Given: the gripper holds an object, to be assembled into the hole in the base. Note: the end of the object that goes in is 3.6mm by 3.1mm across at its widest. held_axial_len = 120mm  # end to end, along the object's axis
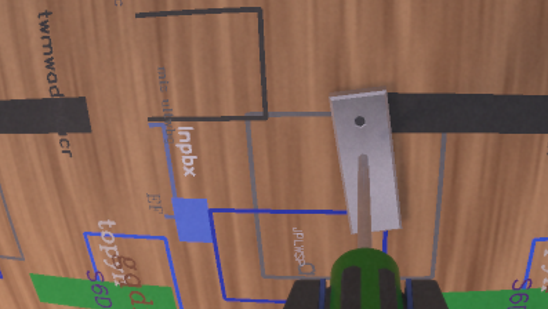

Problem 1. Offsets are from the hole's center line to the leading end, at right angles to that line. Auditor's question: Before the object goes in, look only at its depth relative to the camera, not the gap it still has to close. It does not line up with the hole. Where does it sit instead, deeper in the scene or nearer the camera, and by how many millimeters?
Deeper in the scene, 9 mm
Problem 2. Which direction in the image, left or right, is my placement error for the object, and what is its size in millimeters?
Right, 1 mm
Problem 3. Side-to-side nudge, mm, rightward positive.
-1 mm
